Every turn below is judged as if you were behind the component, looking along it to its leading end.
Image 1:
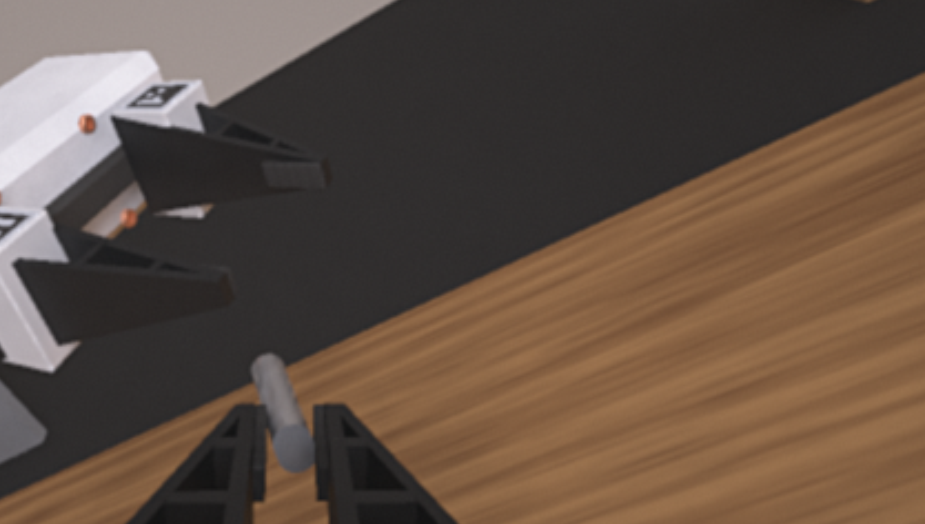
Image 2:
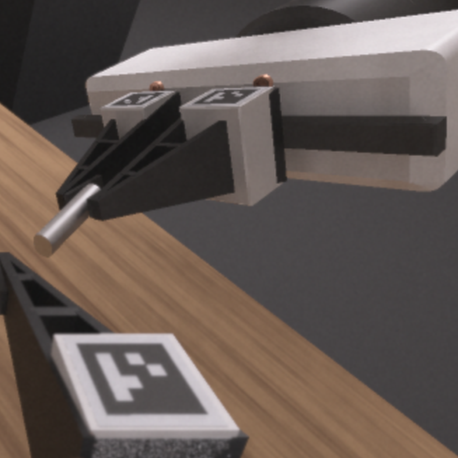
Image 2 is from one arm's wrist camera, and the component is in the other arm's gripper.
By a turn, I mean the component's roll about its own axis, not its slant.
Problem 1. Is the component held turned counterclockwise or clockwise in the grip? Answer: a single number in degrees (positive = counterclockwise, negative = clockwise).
+18

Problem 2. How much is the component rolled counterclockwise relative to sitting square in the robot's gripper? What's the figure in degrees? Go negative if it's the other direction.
+18
